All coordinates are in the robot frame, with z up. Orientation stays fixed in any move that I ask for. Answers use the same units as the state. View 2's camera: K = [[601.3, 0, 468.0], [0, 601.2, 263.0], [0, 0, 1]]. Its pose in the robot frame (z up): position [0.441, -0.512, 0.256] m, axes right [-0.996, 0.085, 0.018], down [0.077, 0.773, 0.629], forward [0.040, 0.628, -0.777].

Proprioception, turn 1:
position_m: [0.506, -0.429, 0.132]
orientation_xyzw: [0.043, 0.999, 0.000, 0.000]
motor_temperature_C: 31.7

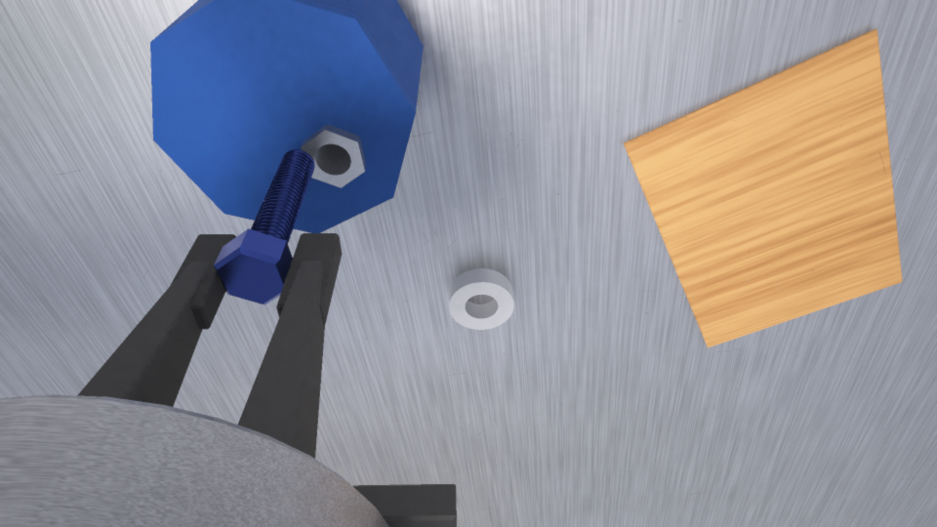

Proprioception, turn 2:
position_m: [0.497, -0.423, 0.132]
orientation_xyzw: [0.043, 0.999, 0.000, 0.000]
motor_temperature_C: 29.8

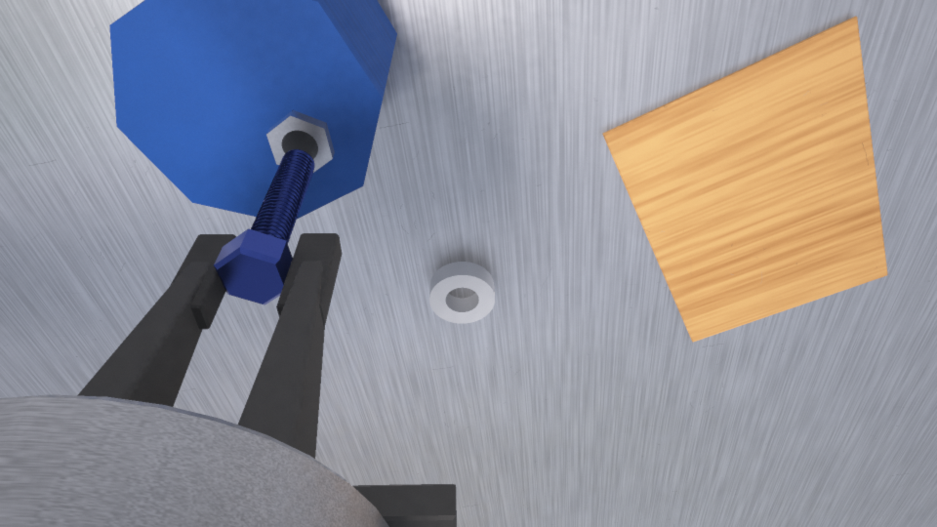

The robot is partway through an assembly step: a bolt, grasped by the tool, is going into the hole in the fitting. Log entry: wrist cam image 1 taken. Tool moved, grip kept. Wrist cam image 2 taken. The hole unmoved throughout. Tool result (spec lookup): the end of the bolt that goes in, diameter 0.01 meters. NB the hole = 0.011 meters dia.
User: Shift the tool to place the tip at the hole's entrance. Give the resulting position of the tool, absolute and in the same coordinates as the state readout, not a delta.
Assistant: [0.497, -0.426, 0.128]
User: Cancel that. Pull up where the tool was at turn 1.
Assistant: [0.506, -0.429, 0.132]
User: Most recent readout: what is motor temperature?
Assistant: 29.8 C
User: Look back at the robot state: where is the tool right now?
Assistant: [0.497, -0.423, 0.132]
